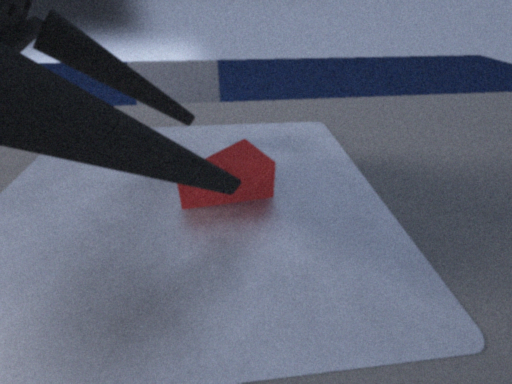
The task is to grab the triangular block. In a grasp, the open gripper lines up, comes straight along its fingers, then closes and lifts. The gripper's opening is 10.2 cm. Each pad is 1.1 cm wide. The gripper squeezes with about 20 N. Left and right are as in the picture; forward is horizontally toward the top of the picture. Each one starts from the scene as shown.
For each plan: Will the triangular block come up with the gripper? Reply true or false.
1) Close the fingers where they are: true
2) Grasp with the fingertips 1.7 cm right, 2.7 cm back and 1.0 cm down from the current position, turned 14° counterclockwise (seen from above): true
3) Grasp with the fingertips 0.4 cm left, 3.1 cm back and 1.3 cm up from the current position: false
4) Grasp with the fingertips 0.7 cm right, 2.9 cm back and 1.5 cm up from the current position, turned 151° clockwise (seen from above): false
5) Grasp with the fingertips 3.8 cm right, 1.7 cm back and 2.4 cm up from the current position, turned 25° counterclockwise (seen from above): false
